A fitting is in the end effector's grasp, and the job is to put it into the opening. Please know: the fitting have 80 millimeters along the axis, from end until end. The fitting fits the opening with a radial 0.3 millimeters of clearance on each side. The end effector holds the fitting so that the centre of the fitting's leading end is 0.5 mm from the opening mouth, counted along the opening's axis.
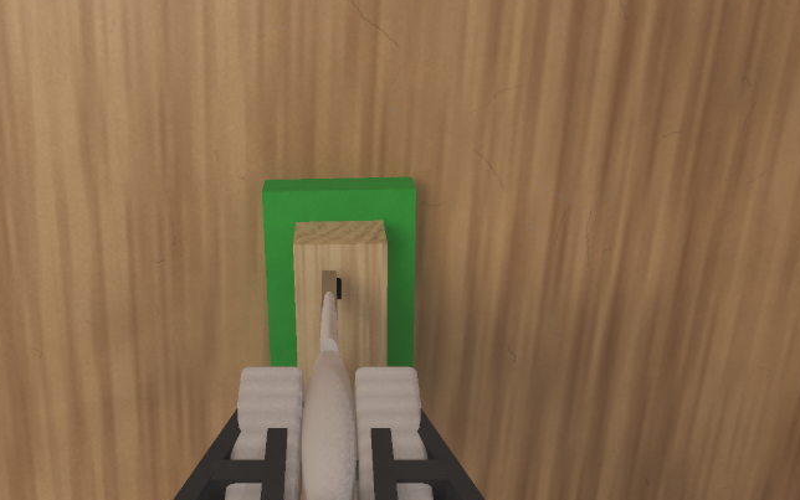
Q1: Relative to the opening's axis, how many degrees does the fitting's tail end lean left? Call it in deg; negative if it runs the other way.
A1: 0

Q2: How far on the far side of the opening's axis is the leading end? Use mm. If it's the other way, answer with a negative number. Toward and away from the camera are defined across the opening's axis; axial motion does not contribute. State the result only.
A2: -2.5

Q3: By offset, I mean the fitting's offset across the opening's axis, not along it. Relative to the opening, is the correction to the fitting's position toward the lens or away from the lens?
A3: Away from the lens

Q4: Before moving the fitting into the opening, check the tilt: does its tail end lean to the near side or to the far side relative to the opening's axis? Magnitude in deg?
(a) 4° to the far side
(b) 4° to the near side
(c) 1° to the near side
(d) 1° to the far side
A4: a

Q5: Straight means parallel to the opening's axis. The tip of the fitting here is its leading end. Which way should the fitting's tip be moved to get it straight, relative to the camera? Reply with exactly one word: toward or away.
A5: away

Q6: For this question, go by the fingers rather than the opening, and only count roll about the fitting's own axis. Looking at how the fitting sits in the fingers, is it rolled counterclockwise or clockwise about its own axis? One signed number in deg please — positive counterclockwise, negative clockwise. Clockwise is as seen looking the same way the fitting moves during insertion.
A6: 0

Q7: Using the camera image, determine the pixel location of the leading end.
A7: x=329, y=279

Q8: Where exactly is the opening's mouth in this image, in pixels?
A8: x=332, y=288

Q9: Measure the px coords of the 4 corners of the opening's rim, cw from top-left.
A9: x=323, y=278, x=340, y=278, x=341, y=299, x=324, y=299

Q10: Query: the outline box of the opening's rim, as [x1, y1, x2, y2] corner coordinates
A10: [323, 278, 341, 299]

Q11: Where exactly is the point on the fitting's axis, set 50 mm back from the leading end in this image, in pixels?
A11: x=329, y=471

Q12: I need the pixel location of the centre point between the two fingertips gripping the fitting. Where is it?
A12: x=329, y=387

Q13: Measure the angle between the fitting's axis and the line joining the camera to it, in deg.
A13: 31°

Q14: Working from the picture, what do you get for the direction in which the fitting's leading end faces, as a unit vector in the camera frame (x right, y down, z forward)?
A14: [0.00, -0.35, 0.94]

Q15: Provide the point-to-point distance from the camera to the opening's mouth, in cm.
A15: 14.4 cm

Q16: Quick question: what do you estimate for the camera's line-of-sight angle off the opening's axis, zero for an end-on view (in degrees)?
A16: 27°

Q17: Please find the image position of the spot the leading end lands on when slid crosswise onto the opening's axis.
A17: x=332, y=290

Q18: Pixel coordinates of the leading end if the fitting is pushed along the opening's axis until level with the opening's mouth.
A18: x=329, y=277
